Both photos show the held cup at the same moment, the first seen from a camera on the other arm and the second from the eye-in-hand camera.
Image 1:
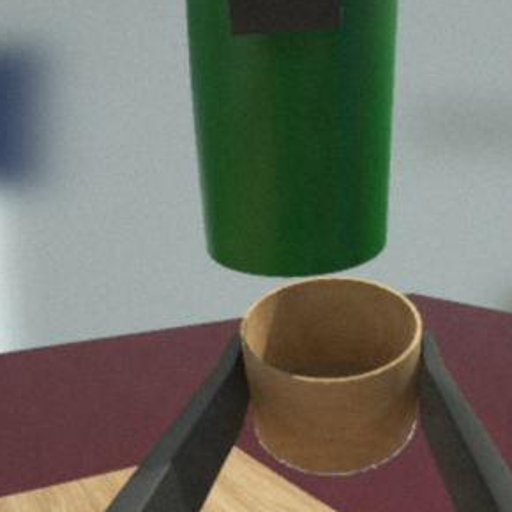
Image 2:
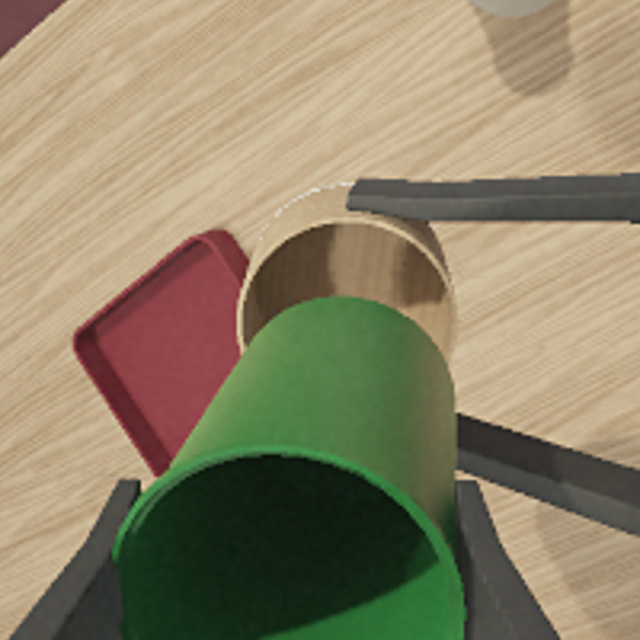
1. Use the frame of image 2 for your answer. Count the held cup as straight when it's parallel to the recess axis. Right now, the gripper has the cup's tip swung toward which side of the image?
Right

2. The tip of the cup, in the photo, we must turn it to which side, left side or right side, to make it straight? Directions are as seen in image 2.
left

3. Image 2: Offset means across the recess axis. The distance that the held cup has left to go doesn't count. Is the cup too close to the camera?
No.

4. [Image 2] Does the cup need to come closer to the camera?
Yes.
